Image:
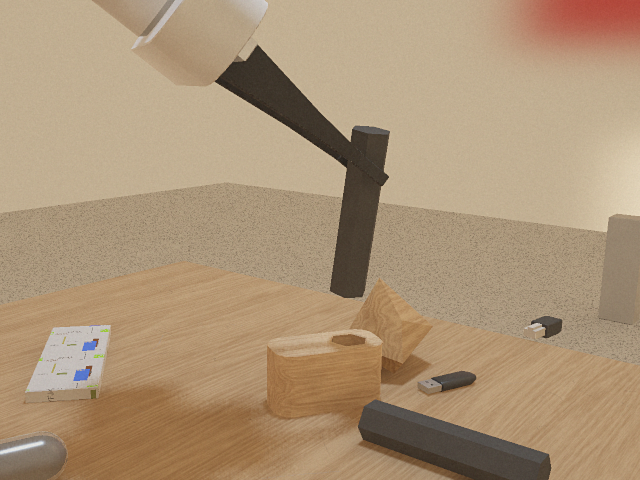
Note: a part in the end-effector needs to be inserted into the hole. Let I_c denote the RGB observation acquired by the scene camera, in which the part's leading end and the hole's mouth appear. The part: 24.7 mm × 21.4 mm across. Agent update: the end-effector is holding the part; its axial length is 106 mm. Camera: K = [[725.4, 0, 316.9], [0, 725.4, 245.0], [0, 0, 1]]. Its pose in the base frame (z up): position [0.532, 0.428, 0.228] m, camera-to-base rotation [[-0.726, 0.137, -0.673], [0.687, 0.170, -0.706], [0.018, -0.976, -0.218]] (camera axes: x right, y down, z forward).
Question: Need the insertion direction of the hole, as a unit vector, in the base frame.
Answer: [0.00, 0.00, -1.00]
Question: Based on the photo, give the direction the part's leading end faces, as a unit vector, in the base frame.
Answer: [-0.02, -0.17, -0.99]
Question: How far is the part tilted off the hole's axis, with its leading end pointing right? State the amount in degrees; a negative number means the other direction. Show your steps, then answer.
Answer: Leading end at (347, 290)
50 mm back along its center line: (358, 217)
If it were straight, that would be at (349, 214)
The difference has a component of 8.7 px right
At about 1.59 px/mm, that's 8.7 / 1.59 = 5.5 mm
Its top leans asin(5.5 / 50) = 6° that way, so its leading end points left
Answer: -6
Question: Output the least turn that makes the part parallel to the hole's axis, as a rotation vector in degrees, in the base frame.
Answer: [10, -1, 0]
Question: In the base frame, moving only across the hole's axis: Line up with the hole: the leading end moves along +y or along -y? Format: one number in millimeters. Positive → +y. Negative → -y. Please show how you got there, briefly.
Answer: Move right ≈ 1.7 mm, along [-0.69, 0.72, 0.00]
Move farther from the camera ≈ 3.0 mm, along [-0.72, -0.69, 0.00]
y: 1.7 × 0.72 + 3.0 × -0.69 = -0.8 mm
Answer: -0.8
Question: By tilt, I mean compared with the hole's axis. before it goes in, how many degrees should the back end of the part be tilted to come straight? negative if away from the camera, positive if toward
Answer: -7°
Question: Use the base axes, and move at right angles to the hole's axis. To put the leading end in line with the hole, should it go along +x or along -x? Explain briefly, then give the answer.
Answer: Move right ≈ 1.7 mm, along [-0.69, 0.72, 0.00]
Move farther from the camera ≈ 3.0 mm, along [-0.72, -0.69, 0.00]
x: 1.7 × -0.69 + 3.0 × -0.72 = -3.3 mm
Answer: -x
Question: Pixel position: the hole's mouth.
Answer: (348, 339)
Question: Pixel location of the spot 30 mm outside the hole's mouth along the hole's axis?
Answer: (349, 295)
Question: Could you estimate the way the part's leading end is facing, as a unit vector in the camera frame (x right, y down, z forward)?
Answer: [-0.12, 0.93, 0.34]
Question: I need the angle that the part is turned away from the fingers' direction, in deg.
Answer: 57 degrees
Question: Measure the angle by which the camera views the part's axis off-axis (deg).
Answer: 67 degrees
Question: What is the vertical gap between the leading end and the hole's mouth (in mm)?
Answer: 34.2 mm
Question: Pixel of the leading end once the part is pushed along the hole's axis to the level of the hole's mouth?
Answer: (346, 340)
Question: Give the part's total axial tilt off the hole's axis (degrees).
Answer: 10 degrees
